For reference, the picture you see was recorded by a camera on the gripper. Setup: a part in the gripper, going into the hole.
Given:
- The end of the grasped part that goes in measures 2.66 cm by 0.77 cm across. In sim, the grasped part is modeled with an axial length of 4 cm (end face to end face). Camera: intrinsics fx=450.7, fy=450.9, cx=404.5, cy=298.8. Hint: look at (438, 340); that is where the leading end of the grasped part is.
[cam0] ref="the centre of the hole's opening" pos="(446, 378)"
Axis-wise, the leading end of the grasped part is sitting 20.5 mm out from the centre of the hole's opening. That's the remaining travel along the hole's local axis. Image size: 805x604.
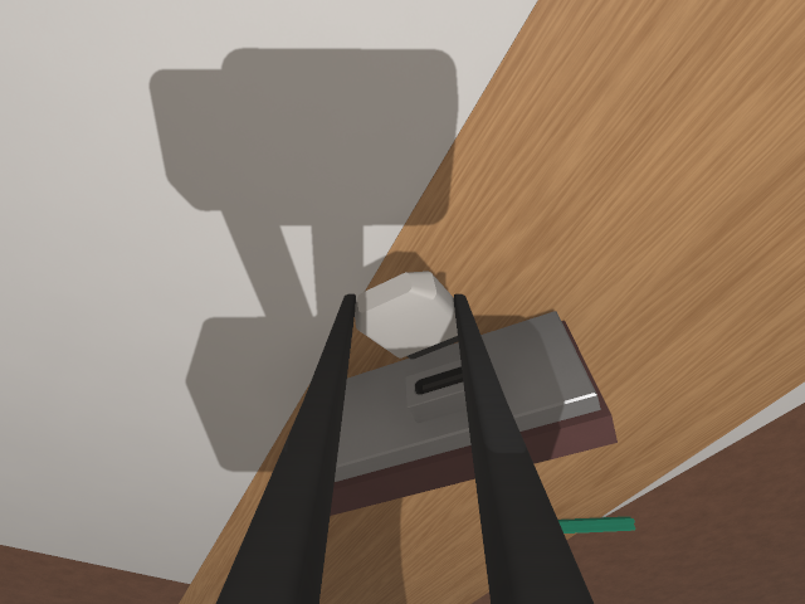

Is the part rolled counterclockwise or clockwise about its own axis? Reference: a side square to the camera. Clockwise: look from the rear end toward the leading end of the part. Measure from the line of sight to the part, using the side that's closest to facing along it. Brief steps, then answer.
Across its leading end, its midline runs from (407, 352) to (470, 326)
Square to the camera, that would run from (414, 367) to (461, 313)
So it's rolled about 31° clockwise
=> clockwise
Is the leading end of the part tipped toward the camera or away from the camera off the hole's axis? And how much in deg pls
18° away
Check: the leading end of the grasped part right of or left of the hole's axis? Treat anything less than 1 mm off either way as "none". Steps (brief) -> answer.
Leading end at (438, 340), hole at (446, 378)
Gap along the axis ≈ 20.5 mm
Pushed straight in, it lands at (455, 375)
Its miss has a component of 10.0 px right
Scale that way ≈ 2.5 px/mm
Offset = 10.0 / 2.5 = 4.0 mm
=> right
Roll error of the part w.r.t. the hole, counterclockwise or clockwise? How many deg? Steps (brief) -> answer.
Across its leading end, its midline runs from (407, 352) to (470, 326)
Matched to the hole, that would run from (407, 353) to (470, 326)
So it's rolled about 2° clockwise
=> 2° clockwise
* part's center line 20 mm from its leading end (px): (413, 318)
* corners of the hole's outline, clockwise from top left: (414, 381), (477, 361), (480, 376), (415, 396)
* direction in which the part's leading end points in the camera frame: [0.48, 0.43, 0.76]
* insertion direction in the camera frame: [0.38, 0.73, 0.56]
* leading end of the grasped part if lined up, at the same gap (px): (428, 344)
